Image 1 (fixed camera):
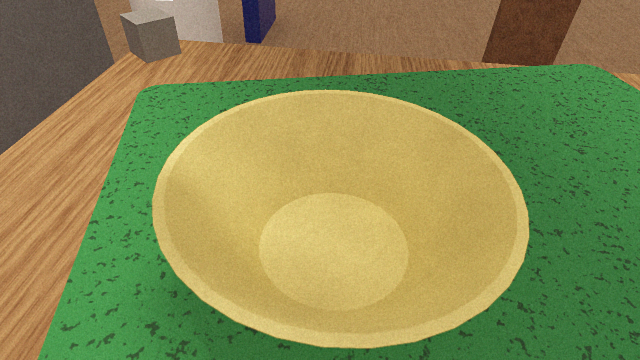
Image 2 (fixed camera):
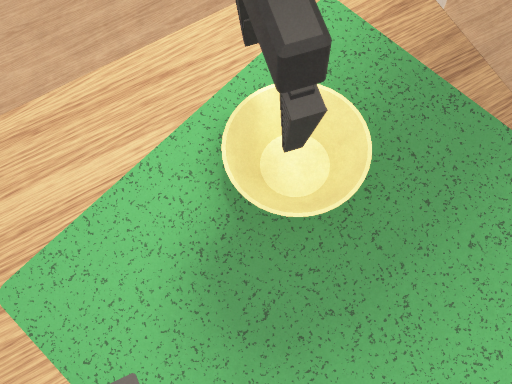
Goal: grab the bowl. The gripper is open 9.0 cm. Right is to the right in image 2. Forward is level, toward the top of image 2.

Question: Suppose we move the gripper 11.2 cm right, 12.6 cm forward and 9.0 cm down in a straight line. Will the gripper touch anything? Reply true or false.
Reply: false
